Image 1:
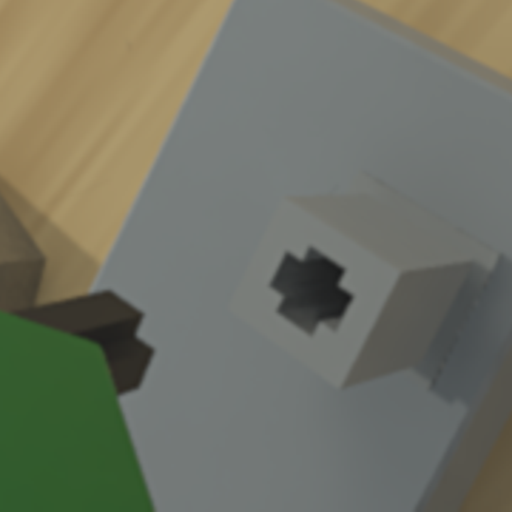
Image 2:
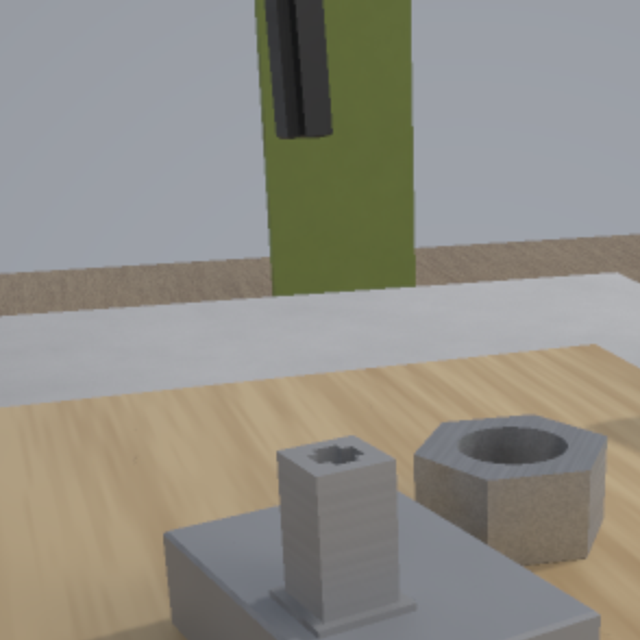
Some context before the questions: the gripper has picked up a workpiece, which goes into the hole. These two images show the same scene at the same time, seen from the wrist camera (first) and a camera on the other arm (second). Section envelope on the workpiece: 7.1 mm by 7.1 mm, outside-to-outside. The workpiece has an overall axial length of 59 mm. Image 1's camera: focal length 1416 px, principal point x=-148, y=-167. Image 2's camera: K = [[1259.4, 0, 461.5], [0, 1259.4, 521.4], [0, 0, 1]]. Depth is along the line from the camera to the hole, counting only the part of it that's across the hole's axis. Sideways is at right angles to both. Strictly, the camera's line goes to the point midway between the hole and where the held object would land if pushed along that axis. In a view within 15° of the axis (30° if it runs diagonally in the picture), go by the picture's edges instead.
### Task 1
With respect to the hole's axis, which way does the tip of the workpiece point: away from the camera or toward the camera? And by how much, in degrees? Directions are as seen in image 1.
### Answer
Toward, 2°
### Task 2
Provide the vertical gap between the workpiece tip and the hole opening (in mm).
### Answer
47.9 mm
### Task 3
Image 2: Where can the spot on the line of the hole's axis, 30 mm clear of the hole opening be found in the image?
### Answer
x=327, y=262
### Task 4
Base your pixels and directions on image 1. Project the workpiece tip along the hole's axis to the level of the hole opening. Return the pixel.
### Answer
x=343, y=299
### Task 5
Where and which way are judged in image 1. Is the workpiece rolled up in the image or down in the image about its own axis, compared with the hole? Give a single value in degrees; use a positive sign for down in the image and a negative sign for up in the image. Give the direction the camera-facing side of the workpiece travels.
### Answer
-2
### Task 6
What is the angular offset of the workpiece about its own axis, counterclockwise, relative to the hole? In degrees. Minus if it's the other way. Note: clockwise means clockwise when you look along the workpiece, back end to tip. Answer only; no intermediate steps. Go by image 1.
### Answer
2
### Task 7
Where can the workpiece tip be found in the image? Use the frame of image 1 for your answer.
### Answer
x=112, y=341
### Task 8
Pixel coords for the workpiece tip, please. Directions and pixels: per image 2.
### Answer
x=304, y=137
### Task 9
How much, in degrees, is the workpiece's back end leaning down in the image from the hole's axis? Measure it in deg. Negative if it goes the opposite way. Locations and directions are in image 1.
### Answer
3
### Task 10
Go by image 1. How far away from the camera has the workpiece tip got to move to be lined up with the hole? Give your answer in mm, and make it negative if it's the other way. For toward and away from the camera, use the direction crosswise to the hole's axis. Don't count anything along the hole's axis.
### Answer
3.2
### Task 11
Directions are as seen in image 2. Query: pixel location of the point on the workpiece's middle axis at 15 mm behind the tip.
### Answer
x=295, y=21
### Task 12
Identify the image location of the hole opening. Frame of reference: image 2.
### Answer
x=335, y=455
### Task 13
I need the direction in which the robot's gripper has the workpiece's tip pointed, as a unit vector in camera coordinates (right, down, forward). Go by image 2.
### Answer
[0.04, 0.94, 0.34]
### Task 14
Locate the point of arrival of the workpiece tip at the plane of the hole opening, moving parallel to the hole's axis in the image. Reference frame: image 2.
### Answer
x=320, y=461
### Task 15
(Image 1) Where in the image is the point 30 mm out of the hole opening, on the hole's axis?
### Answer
x=178, y=312
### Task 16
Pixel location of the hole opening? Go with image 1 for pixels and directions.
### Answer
x=310, y=290
